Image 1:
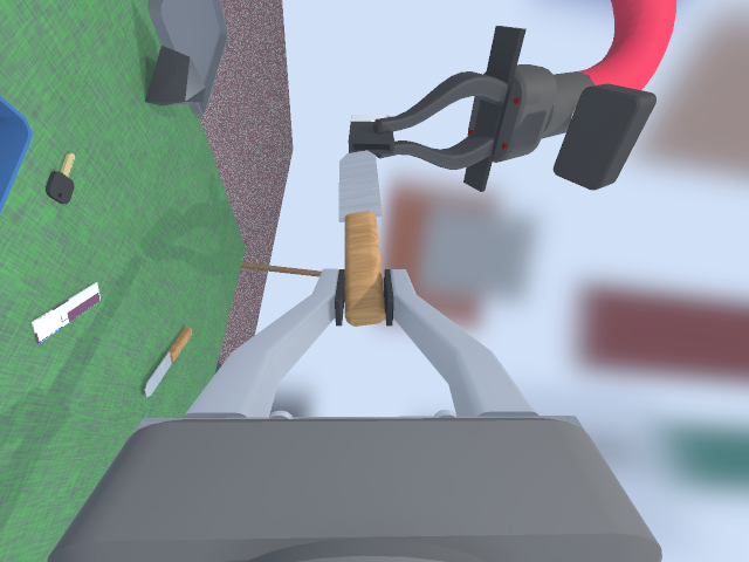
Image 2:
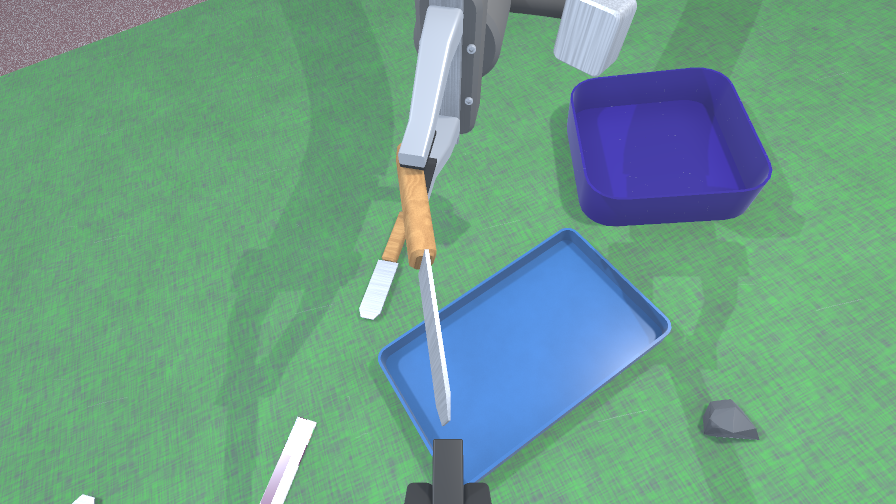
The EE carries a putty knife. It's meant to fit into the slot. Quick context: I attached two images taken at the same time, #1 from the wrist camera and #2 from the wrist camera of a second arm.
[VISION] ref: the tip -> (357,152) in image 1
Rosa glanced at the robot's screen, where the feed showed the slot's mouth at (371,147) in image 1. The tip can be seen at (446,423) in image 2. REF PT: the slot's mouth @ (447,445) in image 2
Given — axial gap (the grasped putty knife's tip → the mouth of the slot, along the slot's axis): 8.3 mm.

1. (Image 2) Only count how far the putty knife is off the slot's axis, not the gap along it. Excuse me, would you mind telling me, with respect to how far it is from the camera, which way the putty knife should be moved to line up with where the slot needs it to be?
Nearer the camera
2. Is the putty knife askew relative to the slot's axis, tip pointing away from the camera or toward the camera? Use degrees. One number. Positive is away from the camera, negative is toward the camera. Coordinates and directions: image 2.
3
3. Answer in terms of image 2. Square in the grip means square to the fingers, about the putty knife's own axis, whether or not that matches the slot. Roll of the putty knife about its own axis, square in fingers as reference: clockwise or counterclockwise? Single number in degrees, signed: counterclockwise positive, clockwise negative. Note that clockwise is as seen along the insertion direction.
10
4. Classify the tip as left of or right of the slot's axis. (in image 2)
left
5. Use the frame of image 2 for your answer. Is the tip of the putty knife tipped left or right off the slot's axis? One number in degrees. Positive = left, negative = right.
-9
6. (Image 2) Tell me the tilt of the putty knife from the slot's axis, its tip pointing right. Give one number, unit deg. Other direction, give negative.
9
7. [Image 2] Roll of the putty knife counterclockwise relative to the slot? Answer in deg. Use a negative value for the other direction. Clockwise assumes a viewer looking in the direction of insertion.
10
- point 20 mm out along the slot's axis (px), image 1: (371,158)
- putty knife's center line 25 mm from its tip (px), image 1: (358,174)
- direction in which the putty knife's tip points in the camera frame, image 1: [-0.06, -0.76, 0.64]
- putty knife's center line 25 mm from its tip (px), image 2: (436,354)
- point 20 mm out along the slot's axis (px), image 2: (447,383)
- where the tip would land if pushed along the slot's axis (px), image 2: (446,448)
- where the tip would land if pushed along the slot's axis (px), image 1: (357,147)
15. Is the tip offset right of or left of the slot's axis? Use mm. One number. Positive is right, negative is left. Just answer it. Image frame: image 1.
-9.1
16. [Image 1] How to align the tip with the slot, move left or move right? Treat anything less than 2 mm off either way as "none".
right
